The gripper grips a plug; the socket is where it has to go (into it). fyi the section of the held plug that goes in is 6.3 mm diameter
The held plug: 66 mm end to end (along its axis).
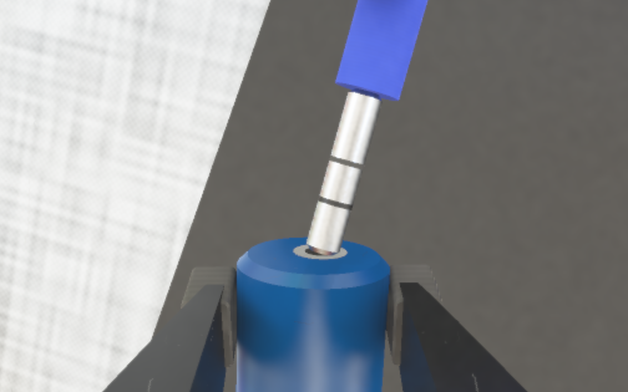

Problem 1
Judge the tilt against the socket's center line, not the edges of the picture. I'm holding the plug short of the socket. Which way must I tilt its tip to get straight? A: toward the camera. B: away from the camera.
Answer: B
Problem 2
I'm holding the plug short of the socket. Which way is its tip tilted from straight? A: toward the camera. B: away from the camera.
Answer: A
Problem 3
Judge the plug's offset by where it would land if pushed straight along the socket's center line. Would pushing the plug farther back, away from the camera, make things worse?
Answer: No
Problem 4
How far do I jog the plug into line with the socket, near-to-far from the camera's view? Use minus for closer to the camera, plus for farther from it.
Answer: +22.8 mm
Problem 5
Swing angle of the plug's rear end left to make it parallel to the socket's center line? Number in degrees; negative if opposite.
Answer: 13
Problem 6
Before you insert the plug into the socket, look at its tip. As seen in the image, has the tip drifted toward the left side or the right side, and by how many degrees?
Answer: The left side, 13 degrees
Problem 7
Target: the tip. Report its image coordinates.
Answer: (321, 252)
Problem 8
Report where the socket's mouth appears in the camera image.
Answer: (320, 251)
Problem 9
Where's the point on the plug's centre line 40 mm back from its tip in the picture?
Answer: (382, 35)
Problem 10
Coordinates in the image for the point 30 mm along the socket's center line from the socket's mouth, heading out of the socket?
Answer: (325, 109)
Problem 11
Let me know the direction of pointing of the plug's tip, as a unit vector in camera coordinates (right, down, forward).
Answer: [-0.27, 0.95, 0.16]
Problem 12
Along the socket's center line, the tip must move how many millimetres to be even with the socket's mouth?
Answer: 6.4 mm
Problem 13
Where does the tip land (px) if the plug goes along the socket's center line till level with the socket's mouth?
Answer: (320, 285)
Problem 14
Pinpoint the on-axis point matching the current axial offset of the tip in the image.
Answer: (321, 222)
